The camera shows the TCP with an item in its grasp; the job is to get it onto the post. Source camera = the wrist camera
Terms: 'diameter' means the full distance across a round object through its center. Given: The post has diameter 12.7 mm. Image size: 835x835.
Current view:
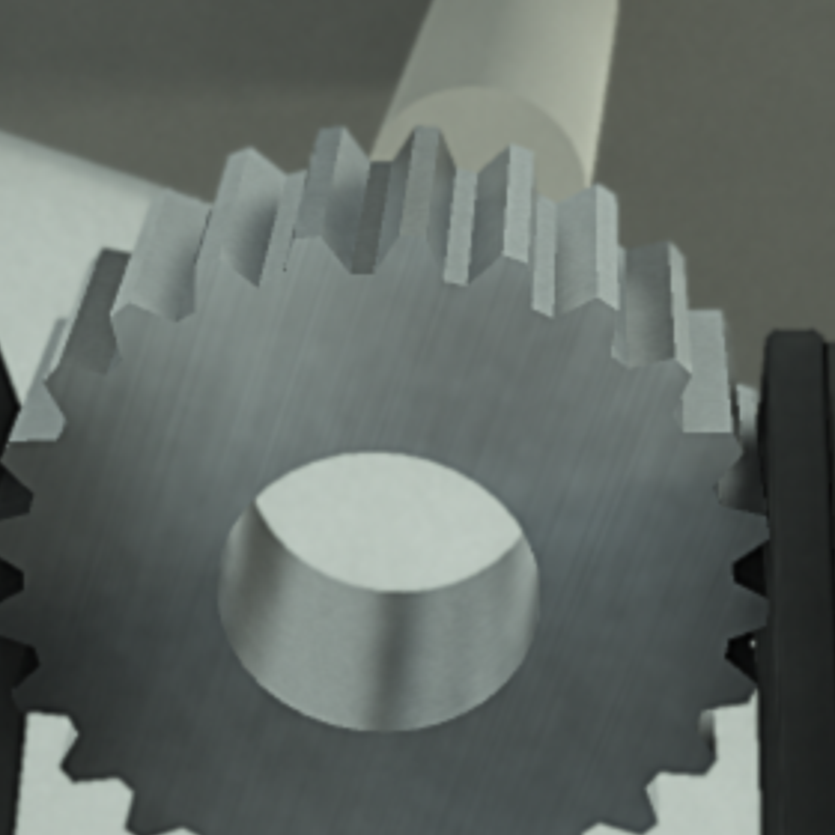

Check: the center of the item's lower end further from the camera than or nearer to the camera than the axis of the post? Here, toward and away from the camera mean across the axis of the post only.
nearer
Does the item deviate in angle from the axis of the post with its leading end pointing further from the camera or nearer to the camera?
nearer
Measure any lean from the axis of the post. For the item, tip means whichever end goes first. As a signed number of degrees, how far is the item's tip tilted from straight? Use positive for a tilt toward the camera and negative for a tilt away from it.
+4°
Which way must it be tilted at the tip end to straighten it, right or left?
right
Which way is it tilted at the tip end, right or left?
left
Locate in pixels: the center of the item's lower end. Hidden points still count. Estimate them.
(396, 462)
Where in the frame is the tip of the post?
(475, 194)
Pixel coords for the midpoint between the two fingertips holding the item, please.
(391, 407)
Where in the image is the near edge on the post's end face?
(504, 91)
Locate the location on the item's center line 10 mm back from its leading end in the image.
(380, 581)
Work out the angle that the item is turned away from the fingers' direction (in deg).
34°
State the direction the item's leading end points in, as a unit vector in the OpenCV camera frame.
[0.00, -0.44, 0.90]
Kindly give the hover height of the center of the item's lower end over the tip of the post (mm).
40.4 mm
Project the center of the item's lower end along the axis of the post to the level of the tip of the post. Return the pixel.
(474, 182)
